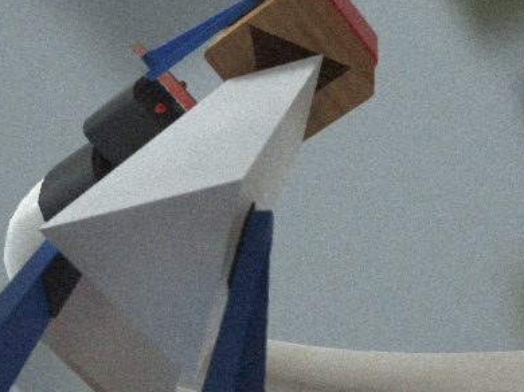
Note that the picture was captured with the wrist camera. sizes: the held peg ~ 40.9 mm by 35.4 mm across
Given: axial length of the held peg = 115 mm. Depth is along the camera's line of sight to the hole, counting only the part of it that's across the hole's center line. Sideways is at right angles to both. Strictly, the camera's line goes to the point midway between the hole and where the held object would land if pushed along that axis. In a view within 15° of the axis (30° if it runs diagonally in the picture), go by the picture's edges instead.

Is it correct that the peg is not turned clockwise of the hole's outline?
Yes
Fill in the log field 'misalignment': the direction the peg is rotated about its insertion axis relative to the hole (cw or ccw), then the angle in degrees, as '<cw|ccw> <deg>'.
ccw 39.9
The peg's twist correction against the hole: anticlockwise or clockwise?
The twist correction is clockwise.
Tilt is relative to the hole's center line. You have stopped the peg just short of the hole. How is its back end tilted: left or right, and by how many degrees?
Left, 5.2°
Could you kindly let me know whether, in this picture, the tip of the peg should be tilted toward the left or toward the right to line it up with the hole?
The tip should be tilted toward the left.
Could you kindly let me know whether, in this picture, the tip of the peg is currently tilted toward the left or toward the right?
The tip is tilted toward the right.
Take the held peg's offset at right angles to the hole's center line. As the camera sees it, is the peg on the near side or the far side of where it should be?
the far side
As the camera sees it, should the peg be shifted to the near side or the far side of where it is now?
the near side
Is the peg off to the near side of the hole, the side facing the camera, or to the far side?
far
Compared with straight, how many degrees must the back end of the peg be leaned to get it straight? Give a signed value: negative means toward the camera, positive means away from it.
+8.8°
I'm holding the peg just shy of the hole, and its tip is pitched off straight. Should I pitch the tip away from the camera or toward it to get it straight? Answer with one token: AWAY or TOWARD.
TOWARD
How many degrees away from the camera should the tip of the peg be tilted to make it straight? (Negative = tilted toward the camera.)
-8.8°
